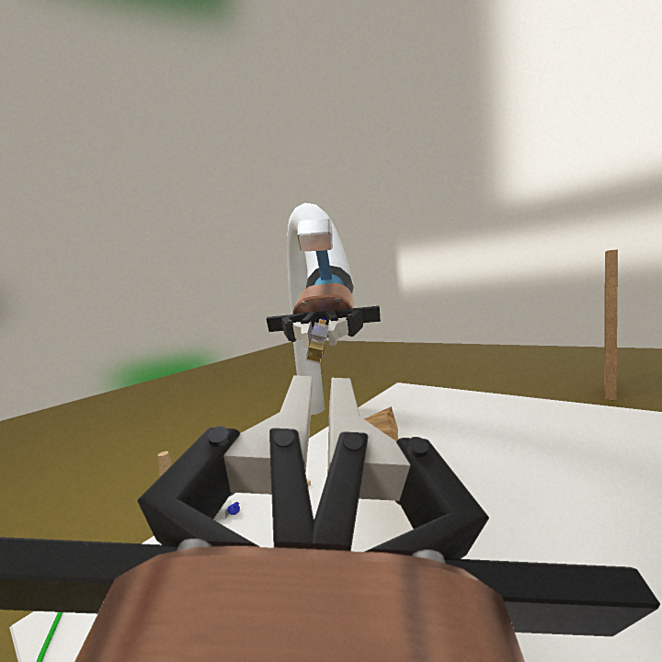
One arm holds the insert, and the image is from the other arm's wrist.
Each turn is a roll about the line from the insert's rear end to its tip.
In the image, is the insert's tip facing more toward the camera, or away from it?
Toward
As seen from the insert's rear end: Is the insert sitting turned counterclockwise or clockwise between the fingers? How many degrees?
19.8° counterclockwise
